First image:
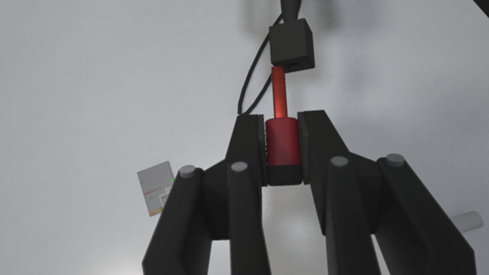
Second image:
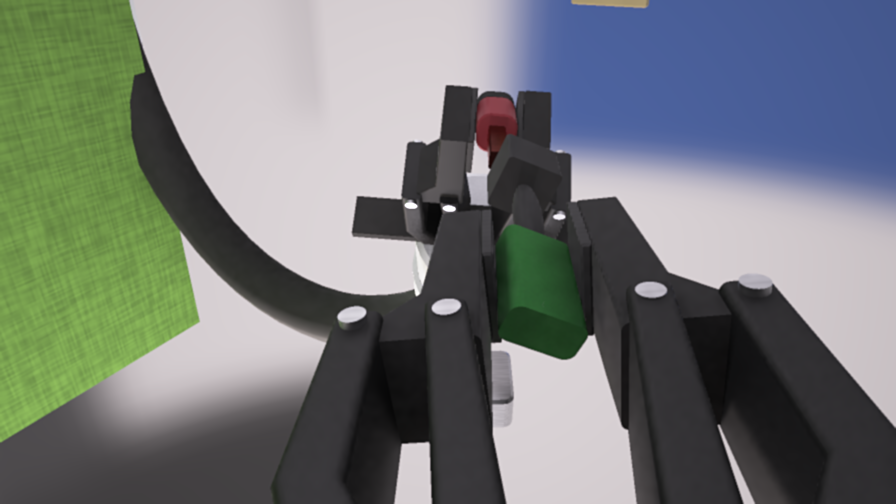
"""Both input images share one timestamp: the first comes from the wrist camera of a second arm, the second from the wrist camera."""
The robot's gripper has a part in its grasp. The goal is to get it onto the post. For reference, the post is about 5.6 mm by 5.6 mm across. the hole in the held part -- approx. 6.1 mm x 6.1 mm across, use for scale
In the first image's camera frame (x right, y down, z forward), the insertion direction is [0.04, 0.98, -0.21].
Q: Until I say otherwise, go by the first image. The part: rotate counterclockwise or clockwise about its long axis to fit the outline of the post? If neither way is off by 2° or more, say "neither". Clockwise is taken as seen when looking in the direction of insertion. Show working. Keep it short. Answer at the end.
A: Across its leading end, its midline runs from [275, 69] to [312, 62]
Matched to the post, that would run from [275, 67] to [312, 64]
So it's rolled about 18° clockwise
Answer: counterclockwise

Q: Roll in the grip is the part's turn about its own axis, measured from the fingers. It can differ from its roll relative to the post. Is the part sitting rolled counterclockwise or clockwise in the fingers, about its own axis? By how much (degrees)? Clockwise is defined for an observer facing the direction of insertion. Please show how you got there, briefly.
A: Across its leading end, its midline runs from [275, 69] to [312, 62]
Square in the fingers, that would run from [275, 65] to [311, 65]
So it's rolled about 29° clockwise
Answer: clockwise, 29°

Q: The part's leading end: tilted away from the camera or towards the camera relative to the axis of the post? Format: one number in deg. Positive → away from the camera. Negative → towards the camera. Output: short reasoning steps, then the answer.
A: Leading end at [293, 65]
20 mm back along its center line: [290, 21]
If it were straight, that would be at [290, 22]
The difference has a component of 1.0 px towards the camera
At about 1.24 px/mm, that's 1.0 / 1.24 = 0.8 mm
Its rear end leans asin(0.8 / 20) = 2° that way, so its leading end points away from the camera
Answer: 2

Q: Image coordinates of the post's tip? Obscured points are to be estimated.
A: [277, 69]

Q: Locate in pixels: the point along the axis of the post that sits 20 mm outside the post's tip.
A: [275, 26]

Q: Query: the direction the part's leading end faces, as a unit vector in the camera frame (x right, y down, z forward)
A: [0.04, 0.98, -0.17]

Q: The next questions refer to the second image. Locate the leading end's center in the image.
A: [521, 165]

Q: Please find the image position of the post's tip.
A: [498, 160]

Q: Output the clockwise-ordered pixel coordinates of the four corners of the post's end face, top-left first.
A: [489, 151], [509, 152], [506, 170], [487, 169]

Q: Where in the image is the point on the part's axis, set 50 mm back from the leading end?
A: [533, 260]

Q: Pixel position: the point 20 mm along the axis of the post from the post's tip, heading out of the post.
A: [500, 189]

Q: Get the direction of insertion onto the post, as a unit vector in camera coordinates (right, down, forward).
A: [0.04, -0.51, 0.86]

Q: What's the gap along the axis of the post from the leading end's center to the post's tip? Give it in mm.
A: 0.8 mm

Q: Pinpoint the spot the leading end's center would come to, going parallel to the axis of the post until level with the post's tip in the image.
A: [520, 164]

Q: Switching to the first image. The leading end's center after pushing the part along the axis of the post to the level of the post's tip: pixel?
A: [293, 67]

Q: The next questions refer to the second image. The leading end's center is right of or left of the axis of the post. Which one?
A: right

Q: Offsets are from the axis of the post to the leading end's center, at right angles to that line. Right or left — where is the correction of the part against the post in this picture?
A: Left
